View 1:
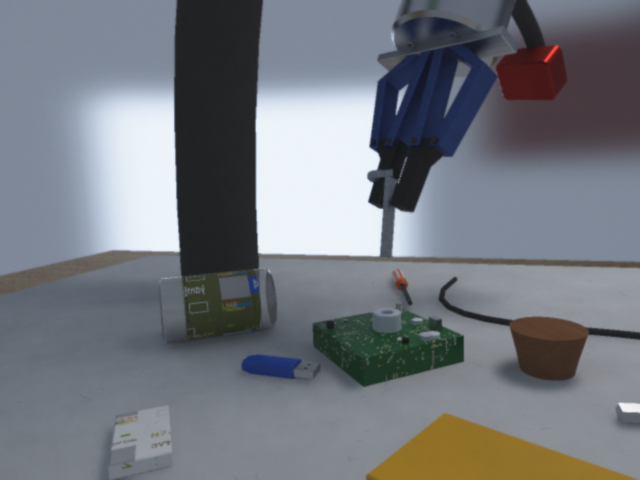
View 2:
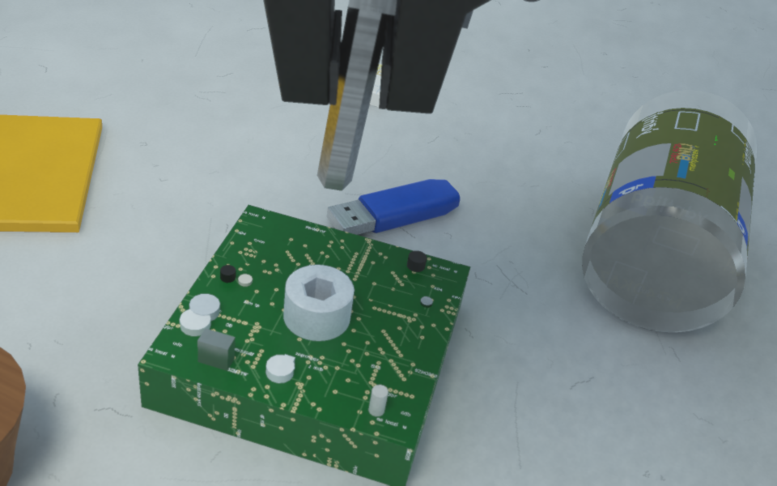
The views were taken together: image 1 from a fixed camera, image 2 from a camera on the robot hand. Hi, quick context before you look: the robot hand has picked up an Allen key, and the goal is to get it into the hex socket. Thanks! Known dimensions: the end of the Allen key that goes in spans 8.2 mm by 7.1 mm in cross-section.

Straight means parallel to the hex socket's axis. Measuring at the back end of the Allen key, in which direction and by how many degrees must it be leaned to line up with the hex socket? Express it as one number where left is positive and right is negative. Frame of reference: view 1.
+5°

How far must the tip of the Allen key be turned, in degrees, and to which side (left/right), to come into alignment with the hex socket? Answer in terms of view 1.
5 degrees, right

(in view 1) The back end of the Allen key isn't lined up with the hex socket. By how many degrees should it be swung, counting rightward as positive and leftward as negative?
-5°

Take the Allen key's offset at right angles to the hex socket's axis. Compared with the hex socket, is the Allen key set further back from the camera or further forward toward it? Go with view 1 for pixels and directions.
Further back

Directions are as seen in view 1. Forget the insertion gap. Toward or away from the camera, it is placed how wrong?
Too far away from the camera

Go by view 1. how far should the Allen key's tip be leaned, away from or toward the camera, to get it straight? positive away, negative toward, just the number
+11°

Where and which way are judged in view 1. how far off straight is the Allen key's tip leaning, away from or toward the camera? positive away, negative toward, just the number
-11°

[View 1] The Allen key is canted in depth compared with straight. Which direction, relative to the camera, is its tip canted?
Toward the camera
